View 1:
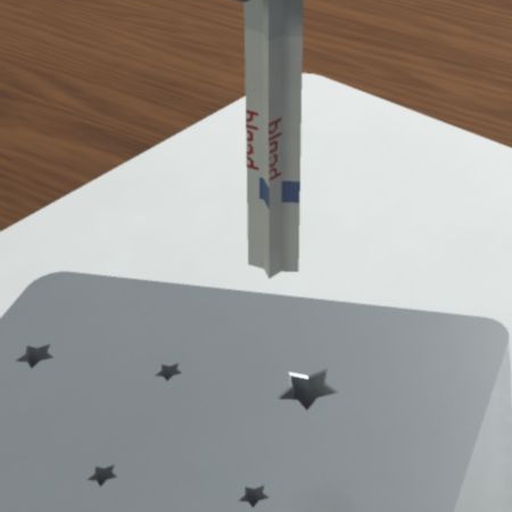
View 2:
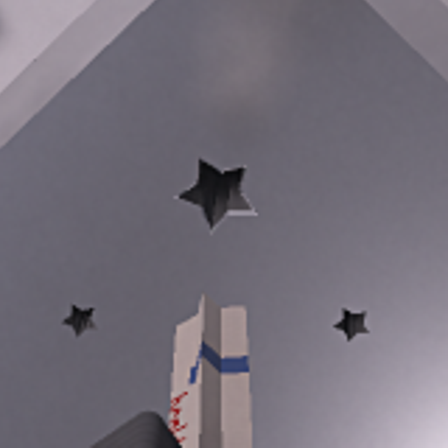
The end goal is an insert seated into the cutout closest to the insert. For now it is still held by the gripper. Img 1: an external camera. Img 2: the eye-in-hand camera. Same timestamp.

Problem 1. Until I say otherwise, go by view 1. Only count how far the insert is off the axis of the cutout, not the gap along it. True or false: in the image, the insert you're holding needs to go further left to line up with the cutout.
False
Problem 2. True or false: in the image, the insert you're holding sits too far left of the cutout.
True
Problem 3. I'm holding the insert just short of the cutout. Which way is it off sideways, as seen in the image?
Left.
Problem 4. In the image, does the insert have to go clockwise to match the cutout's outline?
No.
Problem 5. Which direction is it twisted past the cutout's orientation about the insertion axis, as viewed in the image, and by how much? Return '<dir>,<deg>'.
clockwise,10
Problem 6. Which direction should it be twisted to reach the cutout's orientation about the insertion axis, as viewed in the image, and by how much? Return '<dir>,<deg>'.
counterclockwise,10
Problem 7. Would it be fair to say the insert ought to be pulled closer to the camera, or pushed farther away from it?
pushed
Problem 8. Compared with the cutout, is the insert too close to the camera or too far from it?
Too close
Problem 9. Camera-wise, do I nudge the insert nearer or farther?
farther
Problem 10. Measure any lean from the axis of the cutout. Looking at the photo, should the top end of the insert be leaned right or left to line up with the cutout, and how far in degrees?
Left, 9°
